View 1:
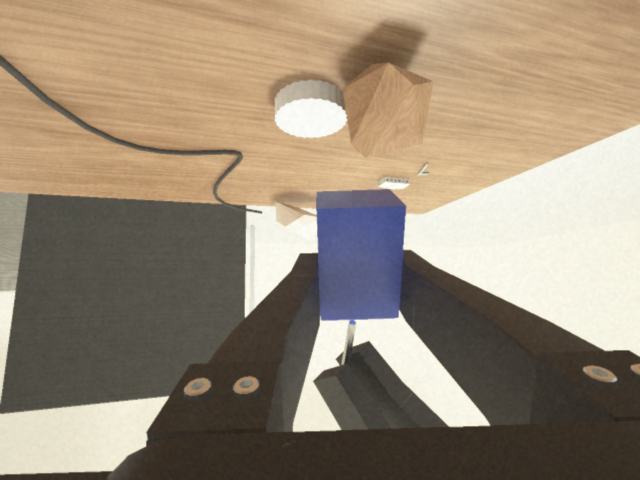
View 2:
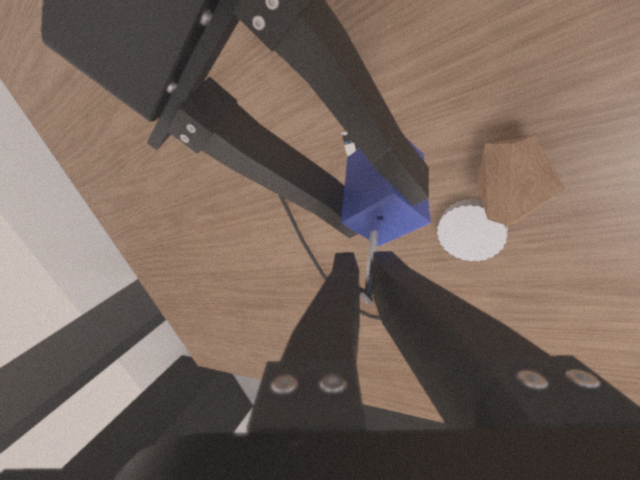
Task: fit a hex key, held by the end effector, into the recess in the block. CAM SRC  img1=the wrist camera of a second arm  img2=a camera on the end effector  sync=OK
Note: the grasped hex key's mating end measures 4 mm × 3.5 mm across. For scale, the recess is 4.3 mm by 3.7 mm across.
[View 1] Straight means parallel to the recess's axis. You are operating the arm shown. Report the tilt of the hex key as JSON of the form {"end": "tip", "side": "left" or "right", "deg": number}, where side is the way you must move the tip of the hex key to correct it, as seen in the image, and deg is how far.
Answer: {"end": "tip", "side": "left", "deg": 7.8}
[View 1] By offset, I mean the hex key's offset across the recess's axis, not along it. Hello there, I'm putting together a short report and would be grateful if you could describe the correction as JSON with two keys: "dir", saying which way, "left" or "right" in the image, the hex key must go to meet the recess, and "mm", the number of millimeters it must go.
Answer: {"dir": "right", "mm": 4.0}
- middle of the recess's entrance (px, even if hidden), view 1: [361, 310]
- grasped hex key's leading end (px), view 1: [352, 322]
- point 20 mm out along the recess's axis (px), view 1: [360, 344]
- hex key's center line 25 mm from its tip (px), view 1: [345, 361]
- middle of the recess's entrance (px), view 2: [380, 218]
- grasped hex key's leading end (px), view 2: [374, 231]
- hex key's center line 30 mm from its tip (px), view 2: [368, 288]
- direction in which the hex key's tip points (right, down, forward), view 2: [0.16, -0.89, 0.43]
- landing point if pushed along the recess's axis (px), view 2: [374, 221]
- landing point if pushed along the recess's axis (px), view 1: [352, 310]
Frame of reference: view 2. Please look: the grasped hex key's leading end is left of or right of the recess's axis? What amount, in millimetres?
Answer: left, 2.9 mm
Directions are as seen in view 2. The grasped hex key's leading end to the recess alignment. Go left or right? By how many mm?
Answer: right, 2.9 mm
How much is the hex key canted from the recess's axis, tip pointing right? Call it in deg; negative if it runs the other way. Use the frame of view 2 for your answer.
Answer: 3.9
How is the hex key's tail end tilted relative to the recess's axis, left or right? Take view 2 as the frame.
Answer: left
